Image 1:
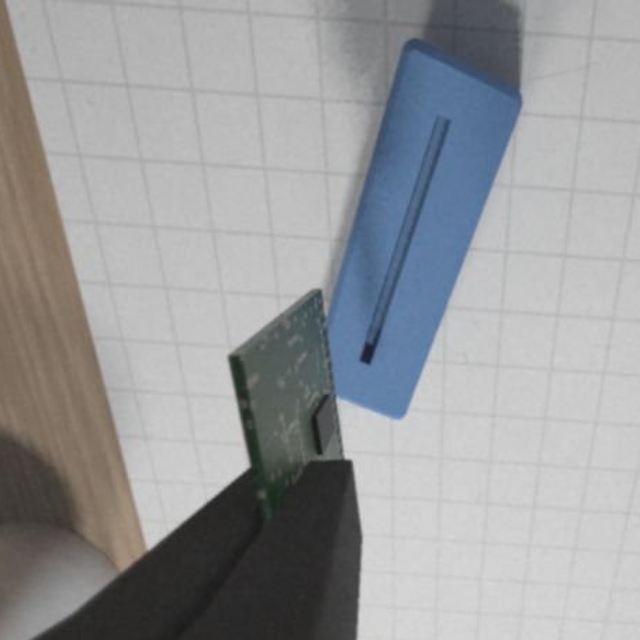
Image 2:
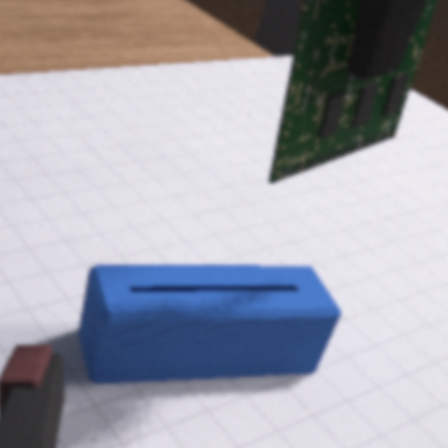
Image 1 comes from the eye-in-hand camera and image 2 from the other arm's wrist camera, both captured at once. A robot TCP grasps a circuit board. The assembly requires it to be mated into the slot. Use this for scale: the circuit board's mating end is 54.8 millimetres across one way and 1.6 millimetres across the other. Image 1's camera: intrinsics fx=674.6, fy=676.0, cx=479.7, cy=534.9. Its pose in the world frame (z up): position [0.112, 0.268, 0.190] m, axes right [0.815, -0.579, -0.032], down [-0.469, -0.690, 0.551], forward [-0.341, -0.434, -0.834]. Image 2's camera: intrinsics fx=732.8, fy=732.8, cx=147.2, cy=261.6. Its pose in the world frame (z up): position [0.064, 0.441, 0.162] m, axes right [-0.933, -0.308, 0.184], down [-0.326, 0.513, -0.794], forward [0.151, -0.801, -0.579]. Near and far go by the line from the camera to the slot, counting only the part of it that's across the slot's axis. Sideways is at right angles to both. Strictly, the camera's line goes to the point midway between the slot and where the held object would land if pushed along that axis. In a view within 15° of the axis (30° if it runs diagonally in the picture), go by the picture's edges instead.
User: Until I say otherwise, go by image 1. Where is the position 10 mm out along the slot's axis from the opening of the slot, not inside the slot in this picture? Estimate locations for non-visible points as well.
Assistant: x=394, y=261
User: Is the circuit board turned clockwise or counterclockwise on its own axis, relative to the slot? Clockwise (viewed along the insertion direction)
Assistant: counterclockwise
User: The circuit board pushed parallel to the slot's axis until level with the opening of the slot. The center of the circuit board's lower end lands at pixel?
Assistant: x=376, y=359
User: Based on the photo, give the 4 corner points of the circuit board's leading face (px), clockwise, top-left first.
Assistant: x=313, y=293, x=322, y=292, x=358, y=560, x=351, y=560
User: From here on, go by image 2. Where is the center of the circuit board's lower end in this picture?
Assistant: x=335, y=158
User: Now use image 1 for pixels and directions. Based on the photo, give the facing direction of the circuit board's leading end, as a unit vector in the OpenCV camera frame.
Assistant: [-0.03, -0.47, 0.88]
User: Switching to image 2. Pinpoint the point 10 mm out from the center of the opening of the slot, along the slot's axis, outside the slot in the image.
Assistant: x=224, y=262
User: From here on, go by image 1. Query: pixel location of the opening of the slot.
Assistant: x=400, y=252
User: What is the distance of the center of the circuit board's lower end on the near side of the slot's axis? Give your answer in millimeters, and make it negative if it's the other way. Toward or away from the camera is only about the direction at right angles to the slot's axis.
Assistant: -25.2
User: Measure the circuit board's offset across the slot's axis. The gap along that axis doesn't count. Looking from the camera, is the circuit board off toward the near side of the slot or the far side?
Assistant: Far side
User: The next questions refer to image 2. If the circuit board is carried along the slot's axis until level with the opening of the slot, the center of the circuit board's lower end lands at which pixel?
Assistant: x=288, y=282
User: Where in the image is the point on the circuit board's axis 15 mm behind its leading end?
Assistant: x=348, y=110
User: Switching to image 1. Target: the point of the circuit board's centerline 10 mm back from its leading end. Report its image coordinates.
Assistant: x=329, y=459
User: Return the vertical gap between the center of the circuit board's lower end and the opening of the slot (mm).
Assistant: 45.8
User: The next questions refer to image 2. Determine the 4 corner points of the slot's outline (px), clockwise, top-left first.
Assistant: x=128, y=286, x=295, y=284, x=299, y=290, x=130, y=292
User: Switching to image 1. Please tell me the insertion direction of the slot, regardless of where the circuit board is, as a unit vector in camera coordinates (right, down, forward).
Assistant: [0.03, -0.55, 0.83]
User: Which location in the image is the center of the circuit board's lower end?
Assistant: x=338, y=439
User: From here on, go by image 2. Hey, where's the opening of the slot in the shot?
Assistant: x=216, y=288
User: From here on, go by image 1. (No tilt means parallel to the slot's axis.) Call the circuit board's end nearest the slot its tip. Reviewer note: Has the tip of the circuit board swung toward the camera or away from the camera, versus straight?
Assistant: The tip has swung 6° away from the camera.
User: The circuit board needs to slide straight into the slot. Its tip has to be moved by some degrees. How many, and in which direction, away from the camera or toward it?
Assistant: 6 degrees, toward the camera.
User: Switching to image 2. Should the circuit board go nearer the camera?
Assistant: Yes
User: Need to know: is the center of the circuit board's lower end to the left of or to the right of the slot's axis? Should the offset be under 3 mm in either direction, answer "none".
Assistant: right
